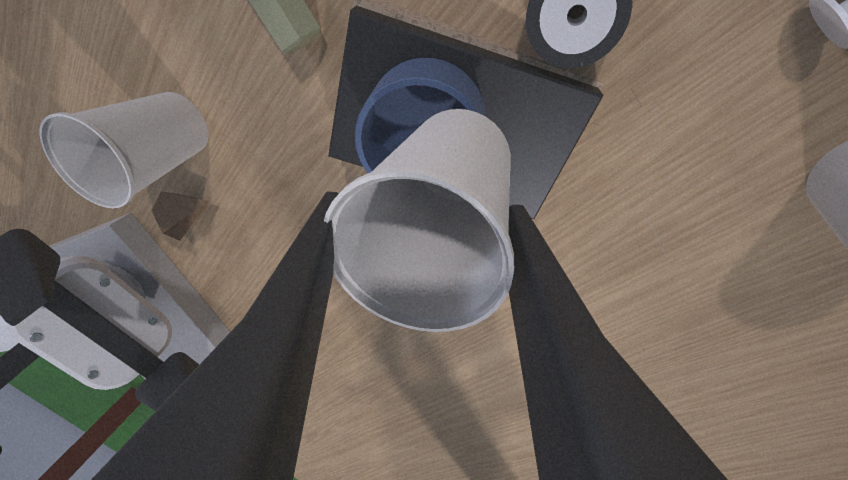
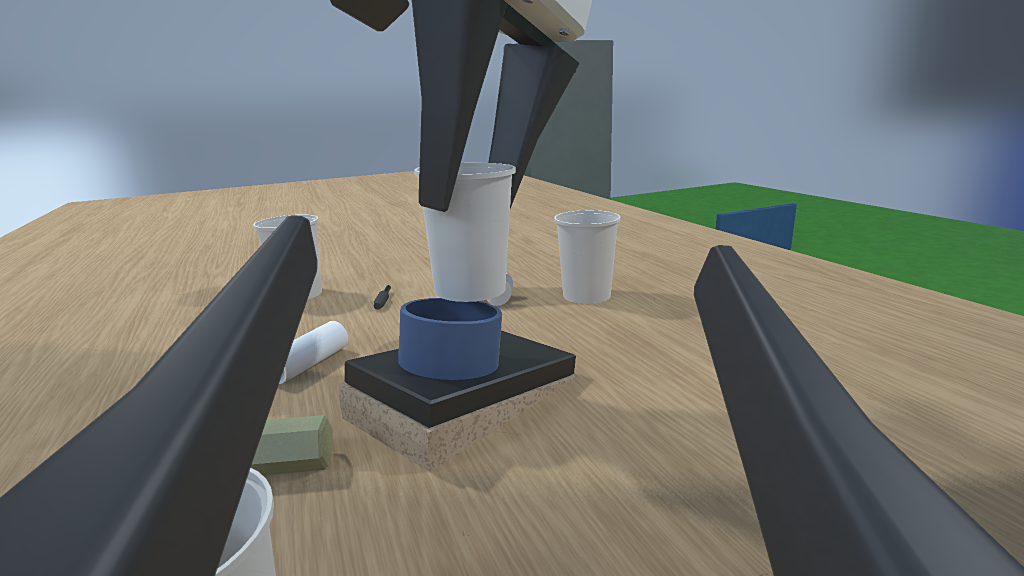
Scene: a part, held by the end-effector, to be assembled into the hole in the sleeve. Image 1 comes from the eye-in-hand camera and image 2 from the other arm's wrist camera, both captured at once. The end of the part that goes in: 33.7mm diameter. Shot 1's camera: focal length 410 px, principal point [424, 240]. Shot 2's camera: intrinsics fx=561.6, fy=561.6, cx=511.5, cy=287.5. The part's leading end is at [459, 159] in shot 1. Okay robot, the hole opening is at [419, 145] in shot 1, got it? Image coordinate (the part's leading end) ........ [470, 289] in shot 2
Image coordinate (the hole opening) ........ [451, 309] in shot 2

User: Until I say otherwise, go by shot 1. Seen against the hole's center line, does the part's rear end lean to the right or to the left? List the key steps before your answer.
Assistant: Leading end at [459, 159]
50 mm back along its center line: [421, 243]
If it were straight, that would be at [451, 252]
The difference has a component of 31.3 px to the left
At about 4.16 px/mm, that's 31.3 / 4.16 = 7.5 mm
Its rear end leans asin(7.5 / 50) = 9° that way, so its leading end points to the right
Answer: left
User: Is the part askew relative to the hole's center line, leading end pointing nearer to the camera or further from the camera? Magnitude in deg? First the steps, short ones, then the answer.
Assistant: If it were straight, the part would be seen about 26° from end-on
It's seen about 26° from end-on
Its rear end leans 26 - 26 = 0°
Answer: 0°
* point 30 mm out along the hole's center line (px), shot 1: [407, 188]
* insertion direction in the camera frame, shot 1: [0.11, -0.60, 0.79]
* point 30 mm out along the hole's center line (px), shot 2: [455, 244]
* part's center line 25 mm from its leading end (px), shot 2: [468, 238]
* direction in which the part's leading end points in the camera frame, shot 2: [0.01, 0.95, 0.32]
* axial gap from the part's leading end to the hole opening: 7.1 mm
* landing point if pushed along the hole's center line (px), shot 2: [469, 304]
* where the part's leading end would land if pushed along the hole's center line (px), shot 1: [460, 150]
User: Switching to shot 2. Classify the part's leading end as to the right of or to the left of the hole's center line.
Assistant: right
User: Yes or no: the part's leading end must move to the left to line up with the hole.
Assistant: yes
